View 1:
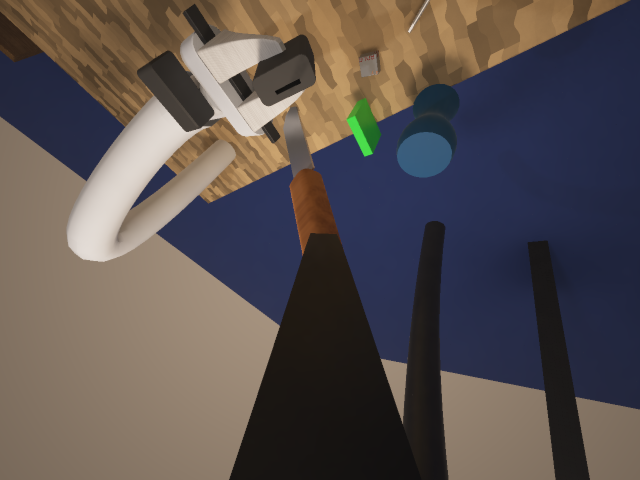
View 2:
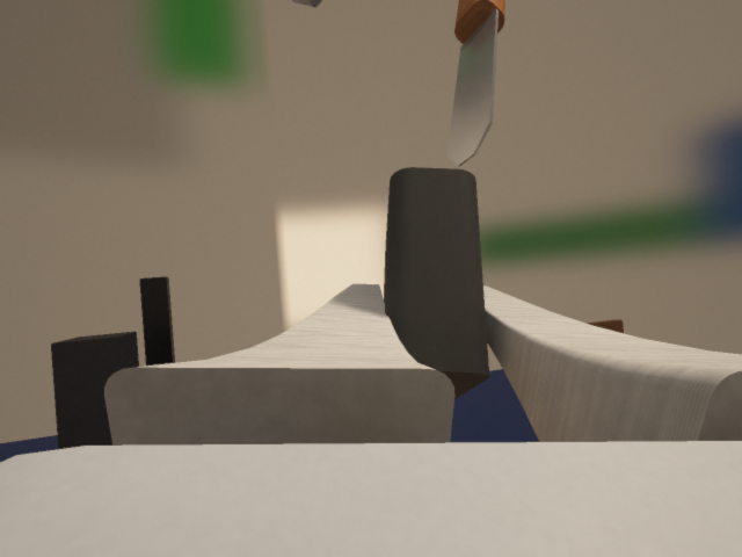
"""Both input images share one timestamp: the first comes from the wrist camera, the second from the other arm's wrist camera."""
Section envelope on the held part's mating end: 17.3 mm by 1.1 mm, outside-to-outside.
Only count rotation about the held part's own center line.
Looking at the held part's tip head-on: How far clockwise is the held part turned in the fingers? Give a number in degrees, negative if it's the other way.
-31

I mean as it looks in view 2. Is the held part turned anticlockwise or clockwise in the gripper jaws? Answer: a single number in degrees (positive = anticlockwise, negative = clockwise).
31

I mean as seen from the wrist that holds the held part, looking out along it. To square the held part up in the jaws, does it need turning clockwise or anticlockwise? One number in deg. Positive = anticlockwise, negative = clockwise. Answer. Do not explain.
31

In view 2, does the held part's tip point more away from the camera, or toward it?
Toward

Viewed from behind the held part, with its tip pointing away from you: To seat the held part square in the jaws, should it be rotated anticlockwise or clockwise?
Anticlockwise
